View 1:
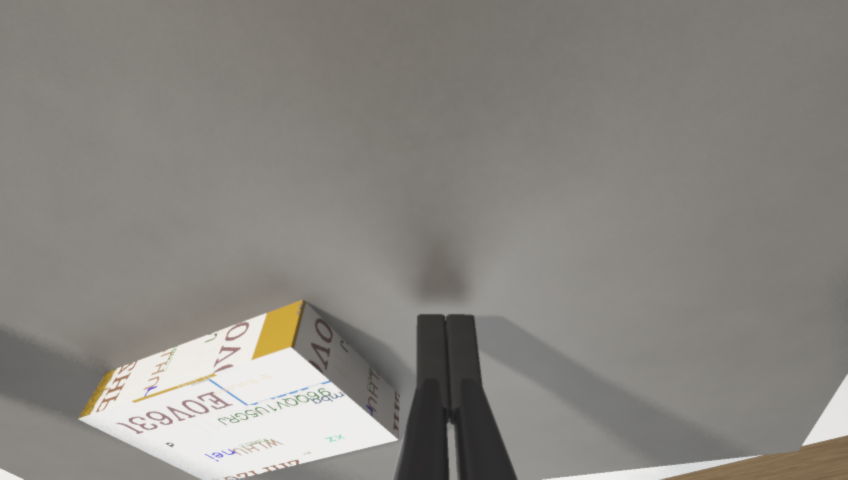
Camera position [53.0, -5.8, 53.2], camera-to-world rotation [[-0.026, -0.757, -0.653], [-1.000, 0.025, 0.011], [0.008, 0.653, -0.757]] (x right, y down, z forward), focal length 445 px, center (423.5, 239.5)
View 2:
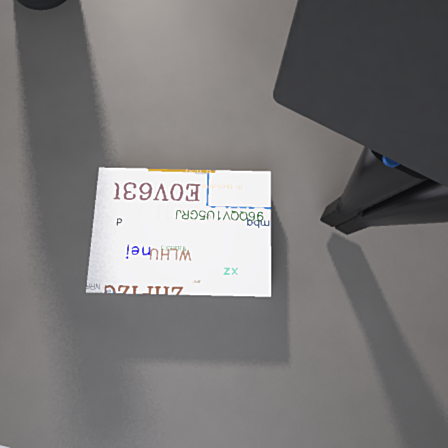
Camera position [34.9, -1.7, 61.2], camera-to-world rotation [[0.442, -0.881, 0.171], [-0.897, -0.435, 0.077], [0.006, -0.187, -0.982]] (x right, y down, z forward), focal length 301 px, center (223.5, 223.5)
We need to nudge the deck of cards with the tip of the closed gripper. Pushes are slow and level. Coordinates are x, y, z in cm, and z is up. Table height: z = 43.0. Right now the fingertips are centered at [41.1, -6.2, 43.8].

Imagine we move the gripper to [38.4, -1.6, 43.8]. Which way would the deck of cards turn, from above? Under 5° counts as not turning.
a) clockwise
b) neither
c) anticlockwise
b

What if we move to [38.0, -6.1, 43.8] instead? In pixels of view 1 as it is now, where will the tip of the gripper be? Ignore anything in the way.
[441, 375]
